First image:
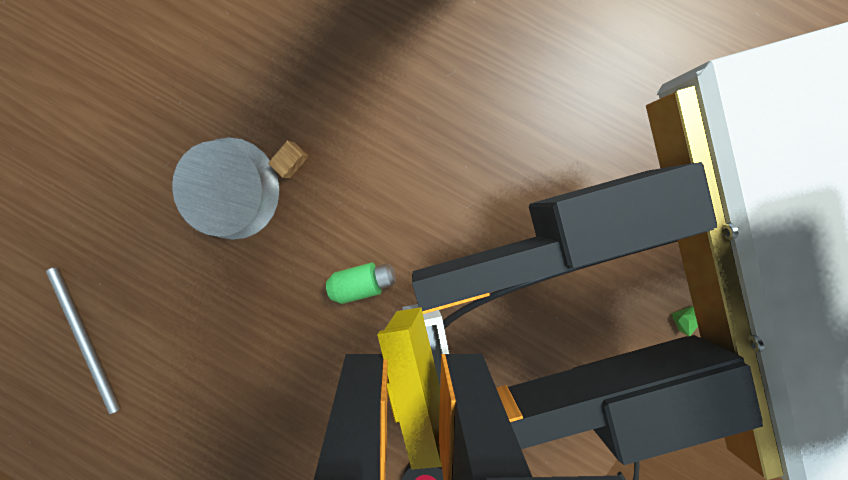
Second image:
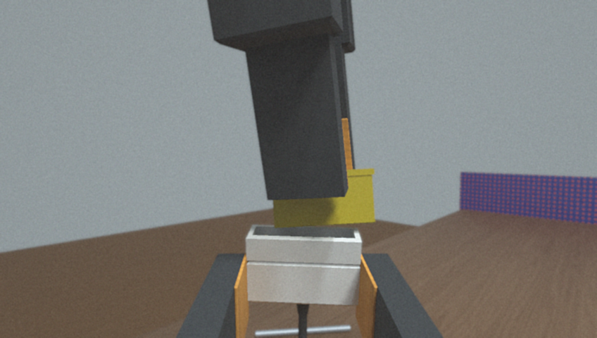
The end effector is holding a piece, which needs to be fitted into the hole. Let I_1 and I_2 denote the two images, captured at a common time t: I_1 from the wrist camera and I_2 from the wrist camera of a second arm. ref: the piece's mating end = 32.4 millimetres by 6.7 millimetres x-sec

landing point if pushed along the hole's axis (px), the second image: (323, 229)
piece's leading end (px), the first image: (422, 366)

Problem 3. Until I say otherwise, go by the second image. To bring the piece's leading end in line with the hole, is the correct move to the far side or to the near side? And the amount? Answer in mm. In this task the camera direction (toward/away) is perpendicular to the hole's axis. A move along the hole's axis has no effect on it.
near side, 2 mm

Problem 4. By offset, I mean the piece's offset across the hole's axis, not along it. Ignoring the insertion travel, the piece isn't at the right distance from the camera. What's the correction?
Bring it closer to the camera.
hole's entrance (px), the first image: (435, 385)
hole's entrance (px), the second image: (303, 232)
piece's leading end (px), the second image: (324, 223)
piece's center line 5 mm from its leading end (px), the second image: (323, 208)
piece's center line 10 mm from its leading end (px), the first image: (415, 385)
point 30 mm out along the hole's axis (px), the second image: (305, 141)

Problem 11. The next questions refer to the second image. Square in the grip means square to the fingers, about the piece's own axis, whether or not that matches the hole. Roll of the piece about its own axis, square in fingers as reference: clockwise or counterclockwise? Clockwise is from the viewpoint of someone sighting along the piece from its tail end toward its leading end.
counterclockwise

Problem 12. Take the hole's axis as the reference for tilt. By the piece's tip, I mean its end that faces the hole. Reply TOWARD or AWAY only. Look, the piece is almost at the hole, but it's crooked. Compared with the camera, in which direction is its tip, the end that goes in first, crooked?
TOWARD
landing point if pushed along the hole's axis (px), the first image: (422, 363)
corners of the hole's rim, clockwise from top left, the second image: (256, 226), (353, 229), (355, 238), (252, 235)

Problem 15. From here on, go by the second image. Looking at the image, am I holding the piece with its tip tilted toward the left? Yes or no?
No
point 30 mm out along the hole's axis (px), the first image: (448, 441)

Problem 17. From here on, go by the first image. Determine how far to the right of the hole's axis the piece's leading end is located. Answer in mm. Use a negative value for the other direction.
-2

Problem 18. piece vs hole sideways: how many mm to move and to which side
2 mm, right
